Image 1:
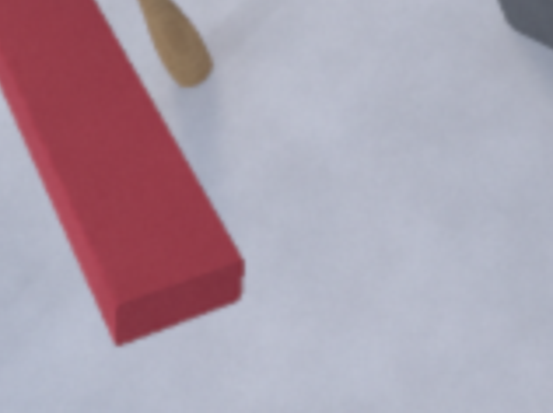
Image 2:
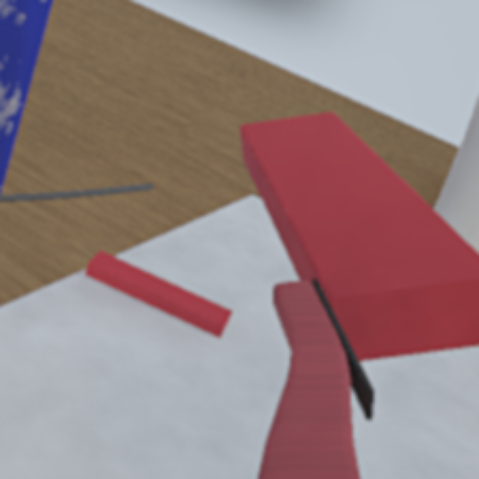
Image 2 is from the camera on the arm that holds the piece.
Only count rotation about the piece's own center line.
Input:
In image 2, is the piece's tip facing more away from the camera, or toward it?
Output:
Away
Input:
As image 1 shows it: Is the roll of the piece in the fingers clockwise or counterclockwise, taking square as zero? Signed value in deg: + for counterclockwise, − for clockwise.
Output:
-8
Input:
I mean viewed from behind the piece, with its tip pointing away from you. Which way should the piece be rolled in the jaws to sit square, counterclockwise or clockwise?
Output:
Clockwise
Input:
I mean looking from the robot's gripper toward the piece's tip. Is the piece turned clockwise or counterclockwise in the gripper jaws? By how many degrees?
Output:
Counterclockwise, 8°
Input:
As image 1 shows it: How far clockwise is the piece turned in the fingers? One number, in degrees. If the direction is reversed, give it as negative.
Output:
8
